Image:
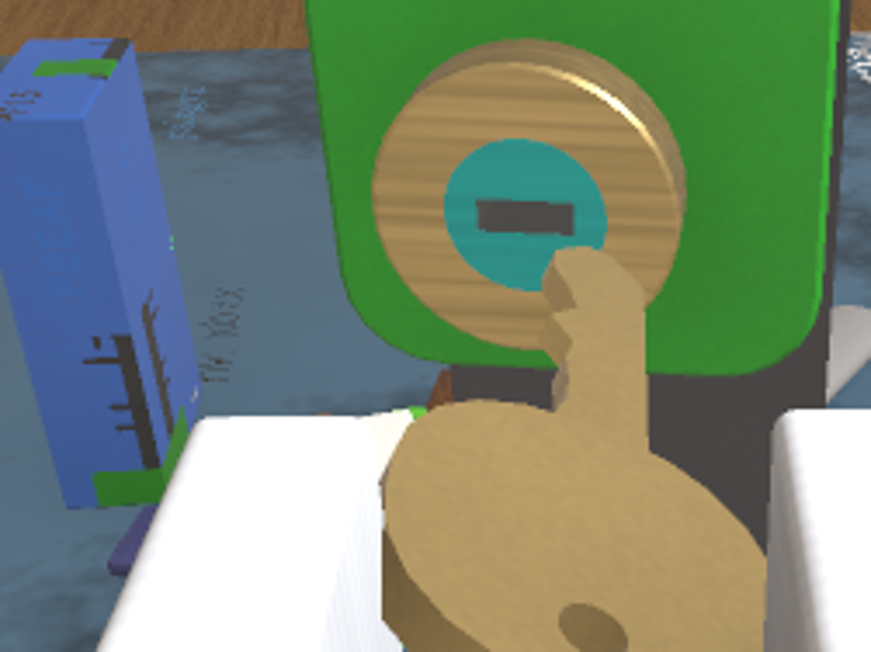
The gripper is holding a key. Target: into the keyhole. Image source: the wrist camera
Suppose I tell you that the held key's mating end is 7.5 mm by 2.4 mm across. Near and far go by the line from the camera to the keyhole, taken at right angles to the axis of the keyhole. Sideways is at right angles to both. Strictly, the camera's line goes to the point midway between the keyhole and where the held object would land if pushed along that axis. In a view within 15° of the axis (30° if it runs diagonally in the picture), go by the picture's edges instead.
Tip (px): (593, 263)
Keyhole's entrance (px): (525, 217)
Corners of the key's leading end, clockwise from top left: (586, 245), (612, 257), (599, 281), (573, 270)
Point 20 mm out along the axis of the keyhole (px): (477, 328)
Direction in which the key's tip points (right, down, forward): [-0.09, -0.57, 0.82]
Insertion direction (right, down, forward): [0.02, -0.54, 0.84]
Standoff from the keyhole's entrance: 0.0089 m
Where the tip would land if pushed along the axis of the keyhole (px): (607, 217)
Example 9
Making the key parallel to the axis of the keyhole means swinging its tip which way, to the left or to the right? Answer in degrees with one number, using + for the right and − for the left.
7
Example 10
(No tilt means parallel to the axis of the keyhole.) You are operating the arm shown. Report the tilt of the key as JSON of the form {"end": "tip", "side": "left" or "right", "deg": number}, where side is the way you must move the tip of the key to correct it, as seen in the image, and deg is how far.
{"end": "tip", "side": "right", "deg": 7}
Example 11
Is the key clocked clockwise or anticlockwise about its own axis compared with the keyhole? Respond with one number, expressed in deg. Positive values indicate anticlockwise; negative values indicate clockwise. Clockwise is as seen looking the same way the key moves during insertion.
-27
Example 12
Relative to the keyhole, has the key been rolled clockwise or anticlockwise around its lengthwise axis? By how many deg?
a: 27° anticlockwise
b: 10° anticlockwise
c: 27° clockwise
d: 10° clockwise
c
